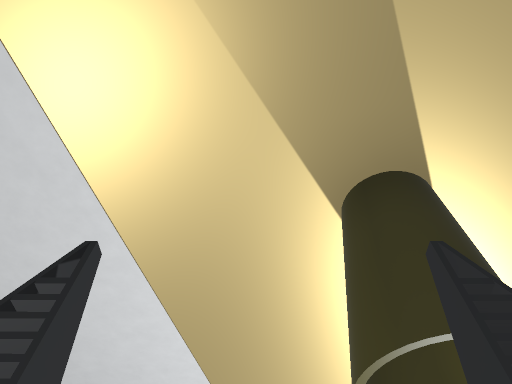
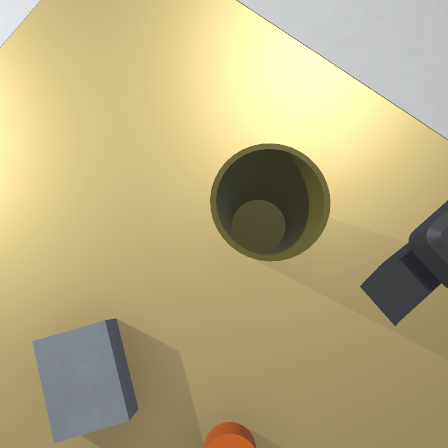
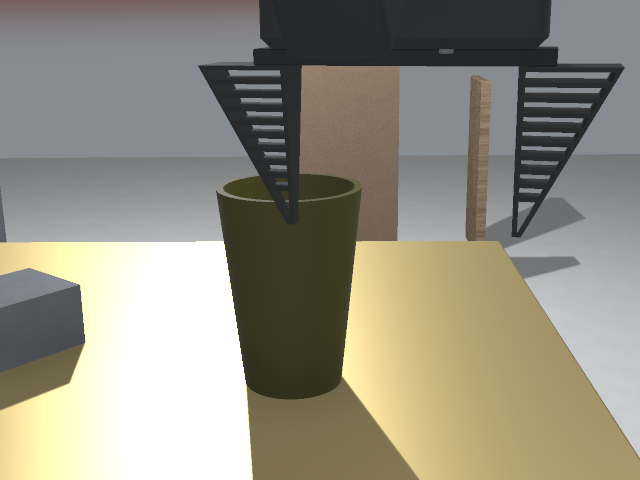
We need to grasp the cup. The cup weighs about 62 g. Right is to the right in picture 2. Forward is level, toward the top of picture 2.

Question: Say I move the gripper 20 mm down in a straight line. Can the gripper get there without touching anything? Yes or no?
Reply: Yes
